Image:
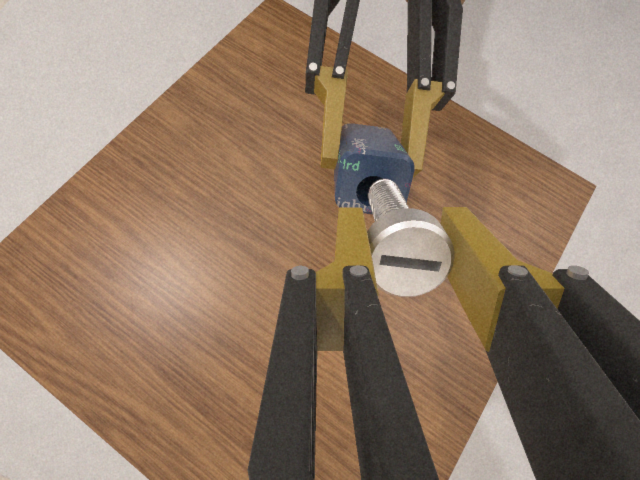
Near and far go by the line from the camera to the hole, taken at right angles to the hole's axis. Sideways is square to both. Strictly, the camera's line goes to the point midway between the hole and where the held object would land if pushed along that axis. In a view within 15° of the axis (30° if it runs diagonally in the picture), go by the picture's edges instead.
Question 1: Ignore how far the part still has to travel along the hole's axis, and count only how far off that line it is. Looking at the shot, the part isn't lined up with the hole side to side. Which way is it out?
Right
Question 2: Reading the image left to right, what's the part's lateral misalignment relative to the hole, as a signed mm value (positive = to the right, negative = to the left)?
+5 mm
